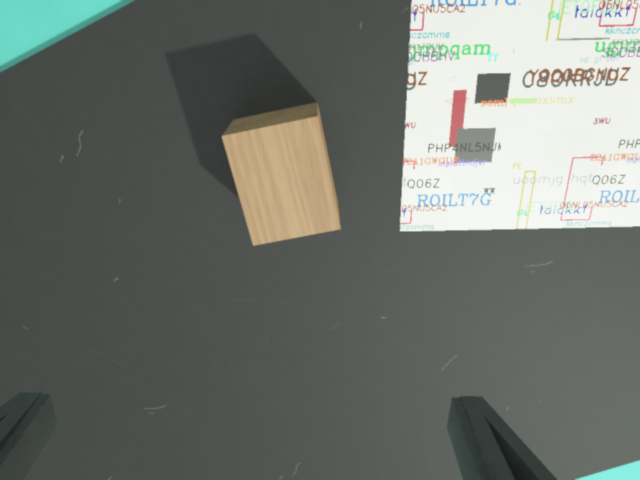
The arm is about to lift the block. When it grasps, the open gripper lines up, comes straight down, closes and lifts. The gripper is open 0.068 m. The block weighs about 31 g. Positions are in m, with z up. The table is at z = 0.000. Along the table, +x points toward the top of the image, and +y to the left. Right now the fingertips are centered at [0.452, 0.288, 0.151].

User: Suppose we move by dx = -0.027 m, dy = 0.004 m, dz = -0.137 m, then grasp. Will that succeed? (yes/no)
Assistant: no
